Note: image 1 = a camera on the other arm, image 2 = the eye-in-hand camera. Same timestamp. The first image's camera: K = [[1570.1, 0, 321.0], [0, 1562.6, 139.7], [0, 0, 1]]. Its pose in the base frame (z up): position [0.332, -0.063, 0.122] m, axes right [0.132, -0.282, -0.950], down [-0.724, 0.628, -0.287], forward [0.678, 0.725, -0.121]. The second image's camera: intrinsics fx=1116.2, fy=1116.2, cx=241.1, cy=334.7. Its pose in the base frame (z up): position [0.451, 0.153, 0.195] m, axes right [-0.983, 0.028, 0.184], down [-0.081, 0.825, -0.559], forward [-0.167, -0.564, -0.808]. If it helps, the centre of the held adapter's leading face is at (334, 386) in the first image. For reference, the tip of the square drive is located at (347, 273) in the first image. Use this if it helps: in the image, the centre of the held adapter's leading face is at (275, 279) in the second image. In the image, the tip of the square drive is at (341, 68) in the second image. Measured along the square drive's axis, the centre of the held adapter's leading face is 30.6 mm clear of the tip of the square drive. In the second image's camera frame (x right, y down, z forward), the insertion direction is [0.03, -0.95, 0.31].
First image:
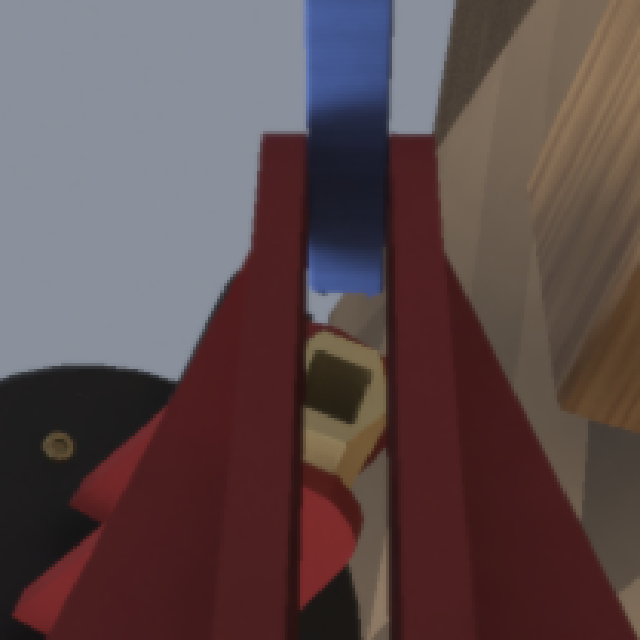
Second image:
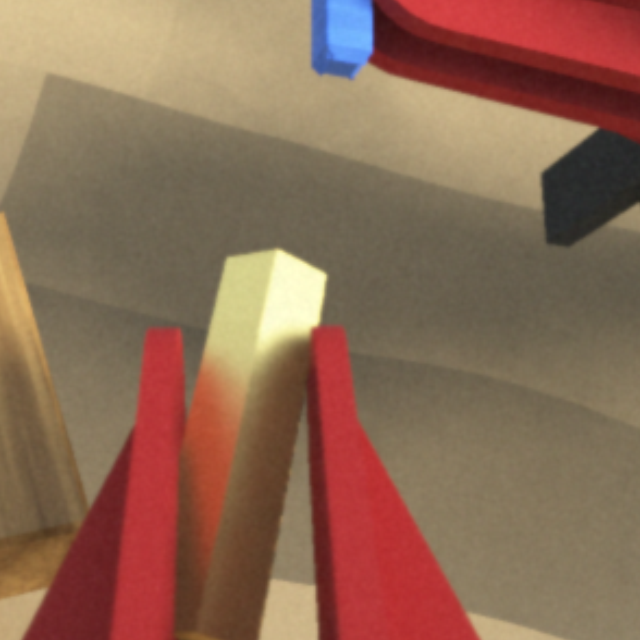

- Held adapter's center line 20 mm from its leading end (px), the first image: (308, 448)
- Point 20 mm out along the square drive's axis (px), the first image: (346, 400)
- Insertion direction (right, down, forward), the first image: [-0.01, -0.68, -0.73]
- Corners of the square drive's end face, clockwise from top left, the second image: (328, 55), (367, 61), (352, 82), (315, 75)
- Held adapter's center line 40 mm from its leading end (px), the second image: (205, 611)
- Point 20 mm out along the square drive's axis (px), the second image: (341, 211)
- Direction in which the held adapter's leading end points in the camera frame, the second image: [0.19, -0.85, 0.50]
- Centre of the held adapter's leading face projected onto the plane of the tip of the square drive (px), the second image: (279, 51)
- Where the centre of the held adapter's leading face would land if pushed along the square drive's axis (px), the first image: (334, 198)
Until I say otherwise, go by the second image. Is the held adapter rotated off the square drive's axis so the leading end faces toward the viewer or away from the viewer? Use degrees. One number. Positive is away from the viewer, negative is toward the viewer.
13
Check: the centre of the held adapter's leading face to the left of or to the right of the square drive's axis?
Left
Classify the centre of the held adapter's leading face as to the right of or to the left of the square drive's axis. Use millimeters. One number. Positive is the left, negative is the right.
7.8
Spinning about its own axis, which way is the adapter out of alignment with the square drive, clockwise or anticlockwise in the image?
It's out anticlockwise.
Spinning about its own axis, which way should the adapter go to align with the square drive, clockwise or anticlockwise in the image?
It should go clockwise.
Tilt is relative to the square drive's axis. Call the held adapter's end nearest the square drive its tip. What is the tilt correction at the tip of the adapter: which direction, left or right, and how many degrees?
Left, 9°
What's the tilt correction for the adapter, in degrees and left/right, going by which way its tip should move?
9° left
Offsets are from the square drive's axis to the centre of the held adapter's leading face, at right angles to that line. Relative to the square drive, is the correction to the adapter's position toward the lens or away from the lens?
Away from the lens
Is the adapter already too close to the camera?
Yes
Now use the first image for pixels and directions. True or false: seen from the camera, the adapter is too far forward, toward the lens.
False
